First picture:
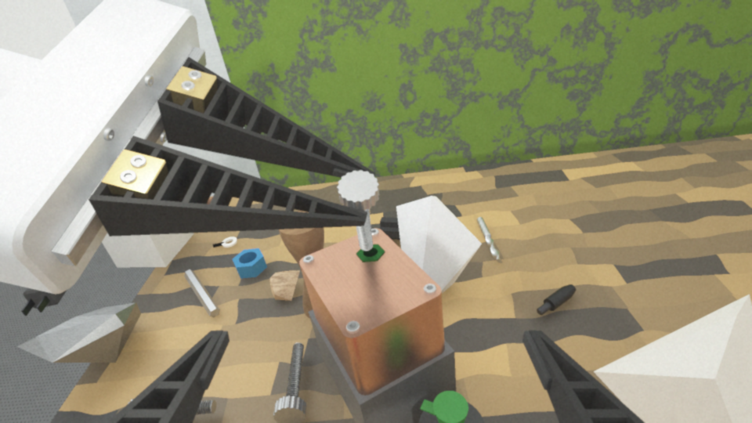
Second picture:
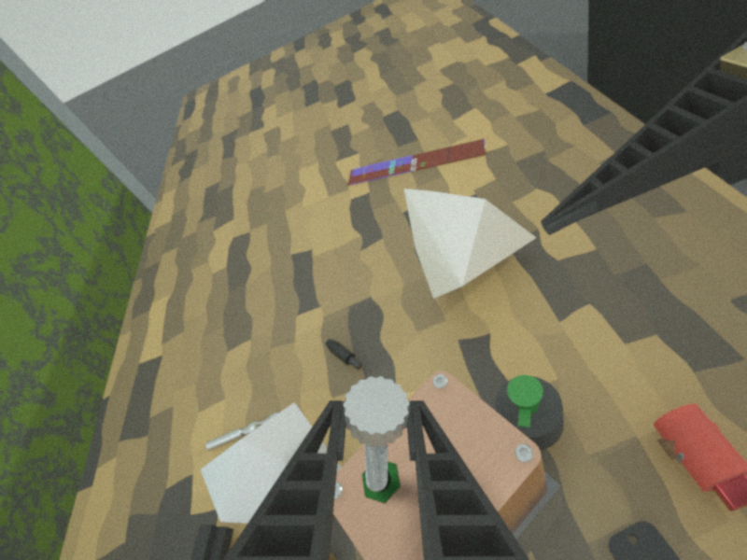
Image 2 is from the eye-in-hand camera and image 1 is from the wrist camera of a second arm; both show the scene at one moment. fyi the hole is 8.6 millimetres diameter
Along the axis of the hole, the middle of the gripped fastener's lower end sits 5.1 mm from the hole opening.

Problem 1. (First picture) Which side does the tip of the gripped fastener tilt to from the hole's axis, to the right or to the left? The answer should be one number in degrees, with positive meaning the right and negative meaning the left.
-1.2
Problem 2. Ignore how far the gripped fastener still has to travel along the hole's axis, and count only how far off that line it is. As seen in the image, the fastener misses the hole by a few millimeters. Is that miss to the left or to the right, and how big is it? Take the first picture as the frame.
To the left, 1.7 mm
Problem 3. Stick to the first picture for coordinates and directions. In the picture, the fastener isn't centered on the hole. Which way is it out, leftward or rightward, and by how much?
Leftward, 1.7 mm
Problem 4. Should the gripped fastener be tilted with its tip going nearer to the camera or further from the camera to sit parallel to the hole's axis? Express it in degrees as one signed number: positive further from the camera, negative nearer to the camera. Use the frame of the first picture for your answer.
-21.3
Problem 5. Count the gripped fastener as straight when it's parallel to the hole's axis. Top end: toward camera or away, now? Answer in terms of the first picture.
toward
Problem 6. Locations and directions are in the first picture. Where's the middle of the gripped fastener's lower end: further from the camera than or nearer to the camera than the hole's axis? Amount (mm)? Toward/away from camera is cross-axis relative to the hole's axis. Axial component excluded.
further, 0.4 mm
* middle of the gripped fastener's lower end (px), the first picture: (366, 245)
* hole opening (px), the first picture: (370, 252)
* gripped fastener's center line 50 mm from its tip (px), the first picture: (358, 189)
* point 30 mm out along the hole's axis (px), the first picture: (362, 208)
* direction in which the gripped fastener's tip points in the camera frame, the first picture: [0.05, 0.59, 0.80]
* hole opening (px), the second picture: (380, 479)
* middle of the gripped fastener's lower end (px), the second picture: (376, 481)
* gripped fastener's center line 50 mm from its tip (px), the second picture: (376, 408)
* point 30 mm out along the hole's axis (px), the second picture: (350, 455)
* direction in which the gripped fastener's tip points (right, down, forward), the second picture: [0.00, 0.75, 0.67]
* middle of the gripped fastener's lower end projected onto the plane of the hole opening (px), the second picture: (380, 484)
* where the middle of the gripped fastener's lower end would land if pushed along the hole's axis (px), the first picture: (367, 252)
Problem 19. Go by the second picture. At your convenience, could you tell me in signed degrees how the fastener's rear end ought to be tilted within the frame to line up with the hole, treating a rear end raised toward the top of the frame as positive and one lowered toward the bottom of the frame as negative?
-7.9°
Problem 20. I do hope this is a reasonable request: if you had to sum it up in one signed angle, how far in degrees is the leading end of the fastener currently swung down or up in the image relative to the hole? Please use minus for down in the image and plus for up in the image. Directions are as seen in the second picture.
-7.9°
